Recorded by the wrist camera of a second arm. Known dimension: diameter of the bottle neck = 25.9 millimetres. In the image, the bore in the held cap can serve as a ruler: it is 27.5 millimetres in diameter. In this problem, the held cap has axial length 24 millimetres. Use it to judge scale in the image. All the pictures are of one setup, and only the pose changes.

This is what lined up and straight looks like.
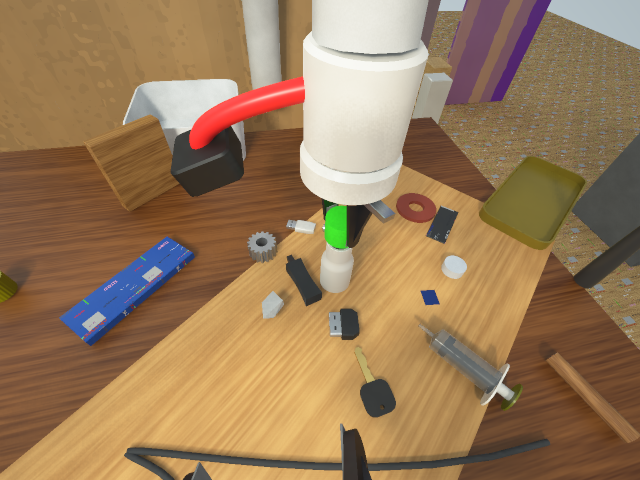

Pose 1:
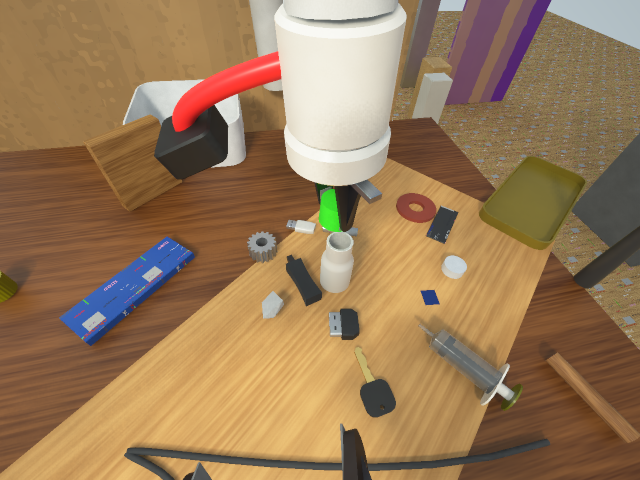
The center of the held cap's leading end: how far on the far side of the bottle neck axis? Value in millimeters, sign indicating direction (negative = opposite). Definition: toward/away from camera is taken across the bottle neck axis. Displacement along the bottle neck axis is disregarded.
+6.8
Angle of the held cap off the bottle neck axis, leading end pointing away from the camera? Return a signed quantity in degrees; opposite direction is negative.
-2
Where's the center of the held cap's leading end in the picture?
(335, 219)
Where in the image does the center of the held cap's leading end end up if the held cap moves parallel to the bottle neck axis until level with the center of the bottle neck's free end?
(333, 234)
